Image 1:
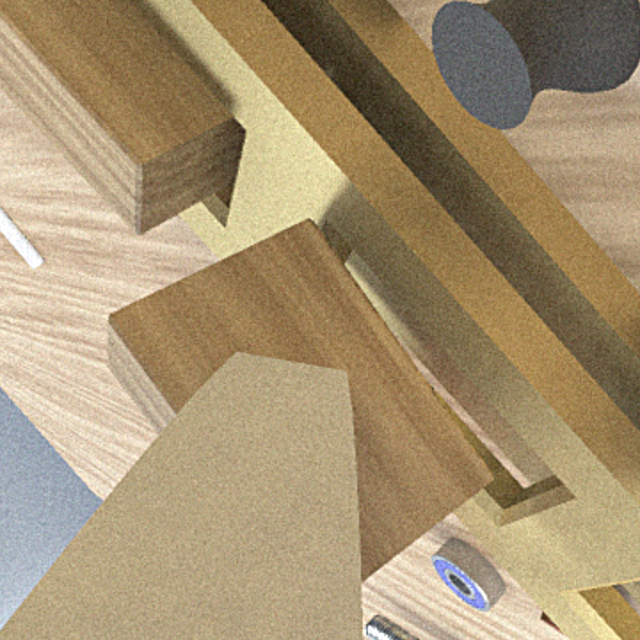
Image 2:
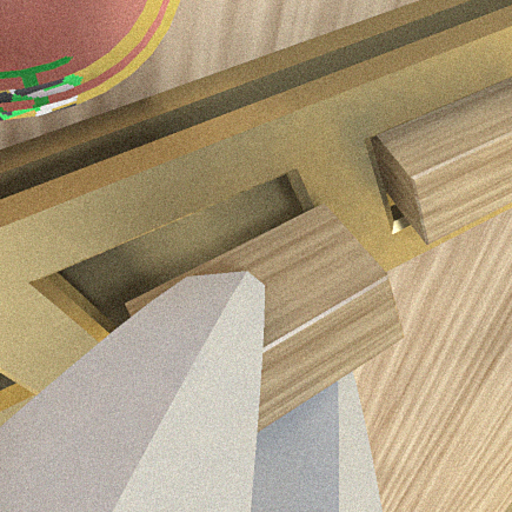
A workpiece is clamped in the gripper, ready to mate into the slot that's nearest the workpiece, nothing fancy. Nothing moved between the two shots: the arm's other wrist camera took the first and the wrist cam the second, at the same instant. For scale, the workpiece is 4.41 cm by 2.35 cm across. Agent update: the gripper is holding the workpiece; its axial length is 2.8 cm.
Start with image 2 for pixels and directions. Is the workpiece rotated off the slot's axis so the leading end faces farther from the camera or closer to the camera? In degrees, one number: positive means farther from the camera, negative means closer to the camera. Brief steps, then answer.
Leading end at (249, 282)
20 mm back along its center line: (288, 339)
If it were straight, that would be at (279, 344)
The difference has a component of 1.2 px closer to the camera
At about 2.85 px/mm, that's 1.2 / 2.85 = 0.4 mm
Its rear end leans asin(0.4 / 20) = 1° that way, so its leading end points farther from the camera
Answer: 1
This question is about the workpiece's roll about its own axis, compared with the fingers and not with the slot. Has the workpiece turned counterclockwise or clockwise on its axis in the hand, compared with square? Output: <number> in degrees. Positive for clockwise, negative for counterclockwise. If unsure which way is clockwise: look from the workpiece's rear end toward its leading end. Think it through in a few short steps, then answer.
Across its leading end, its midline runs from (154, 332) to (333, 237)
Square in the fingers, that would run from (170, 344) to (324, 222)
So it's rolled about 16° clockwise
Answer: 16
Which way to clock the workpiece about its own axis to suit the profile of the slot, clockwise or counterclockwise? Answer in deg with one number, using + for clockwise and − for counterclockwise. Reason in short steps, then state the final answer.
Across its leading end, its midline runs from (154, 332) to (333, 237)
Matched to the slot, that would run from (156, 335) to (331, 234)
So it's rolled about 3° clockwise
Answer: -3
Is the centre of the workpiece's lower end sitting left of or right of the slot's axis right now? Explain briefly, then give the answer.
Leading end at (249, 282), slot at (208, 269)
Gap along the axis ≈ 4.1 mm
Pushed straight in, it lands at (244, 270)
Its miss has a component of 32.6 px right
Scale that way ≈ 4.8 px/mm
Offset = 32.6 / 4.8 = 6.8 mm
Answer: right
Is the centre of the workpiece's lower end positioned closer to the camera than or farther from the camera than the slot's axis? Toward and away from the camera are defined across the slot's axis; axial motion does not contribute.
farther
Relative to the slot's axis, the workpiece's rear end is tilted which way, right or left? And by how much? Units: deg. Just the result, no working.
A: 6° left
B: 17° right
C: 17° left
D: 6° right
D
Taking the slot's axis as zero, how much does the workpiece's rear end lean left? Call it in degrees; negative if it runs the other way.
-6
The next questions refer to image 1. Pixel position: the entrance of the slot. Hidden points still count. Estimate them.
(422, 391)
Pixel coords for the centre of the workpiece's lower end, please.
(383, 368)
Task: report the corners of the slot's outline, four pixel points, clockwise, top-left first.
(333, 235), (562, 490), (495, 517), (300, 304)
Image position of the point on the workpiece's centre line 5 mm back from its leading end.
(355, 386)
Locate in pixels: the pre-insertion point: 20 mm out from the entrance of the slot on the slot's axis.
(322, 476)
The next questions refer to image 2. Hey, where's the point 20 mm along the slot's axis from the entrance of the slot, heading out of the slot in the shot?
(235, 333)
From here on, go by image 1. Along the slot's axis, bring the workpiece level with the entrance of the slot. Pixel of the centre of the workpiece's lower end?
(403, 352)
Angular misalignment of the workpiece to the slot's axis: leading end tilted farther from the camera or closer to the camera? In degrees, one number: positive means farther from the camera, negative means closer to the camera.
-1
